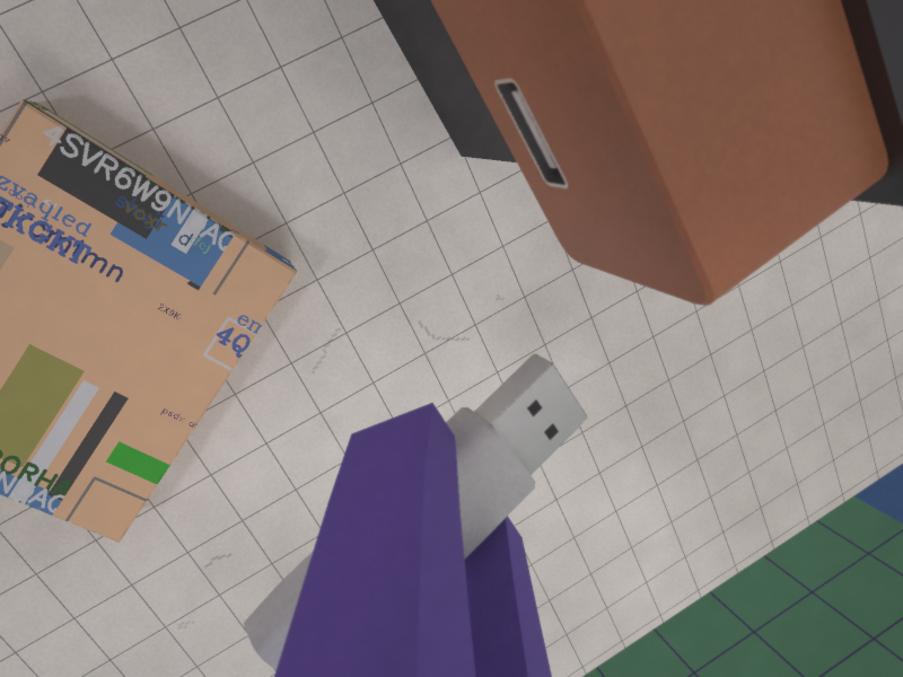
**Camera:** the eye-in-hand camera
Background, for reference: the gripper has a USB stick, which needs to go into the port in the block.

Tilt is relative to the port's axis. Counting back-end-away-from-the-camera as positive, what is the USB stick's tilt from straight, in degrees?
-3 degrees
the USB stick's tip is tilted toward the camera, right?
no
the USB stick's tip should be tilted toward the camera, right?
yes
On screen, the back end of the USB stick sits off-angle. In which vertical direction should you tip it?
Up
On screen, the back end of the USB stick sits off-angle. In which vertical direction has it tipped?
Down
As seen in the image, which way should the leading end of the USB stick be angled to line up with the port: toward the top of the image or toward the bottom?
bottom
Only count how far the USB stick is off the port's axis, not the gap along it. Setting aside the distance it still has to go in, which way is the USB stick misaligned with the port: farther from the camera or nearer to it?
Farther
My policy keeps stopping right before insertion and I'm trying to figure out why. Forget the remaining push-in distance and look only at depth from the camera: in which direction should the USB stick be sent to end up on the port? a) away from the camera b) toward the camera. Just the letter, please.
b
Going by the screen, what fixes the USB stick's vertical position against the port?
Bring it higher
